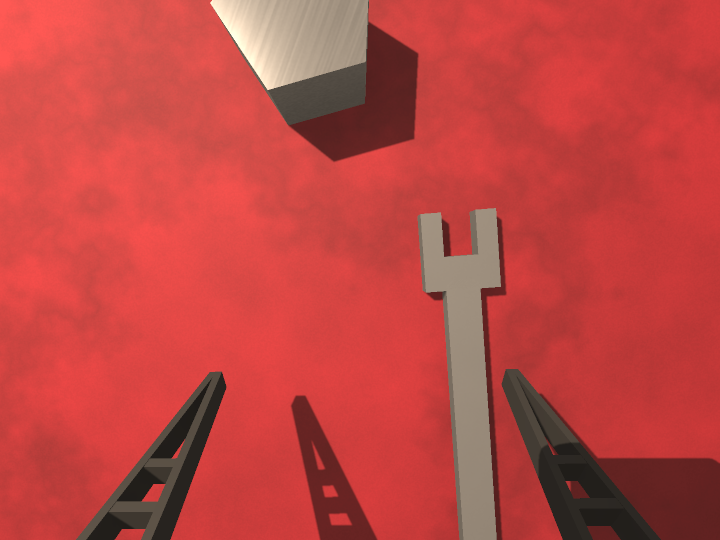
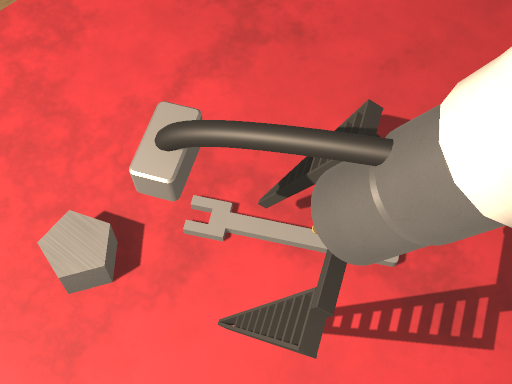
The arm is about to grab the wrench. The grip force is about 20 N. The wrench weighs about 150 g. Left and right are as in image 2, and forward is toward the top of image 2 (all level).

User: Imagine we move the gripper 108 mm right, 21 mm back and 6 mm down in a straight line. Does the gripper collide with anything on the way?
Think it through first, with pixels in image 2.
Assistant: Path of the gripper's tip: [243, 261] to [401, 293]
Height above the table: 35 mm to 29 mm
Nothing is in the way.
Answer: No.
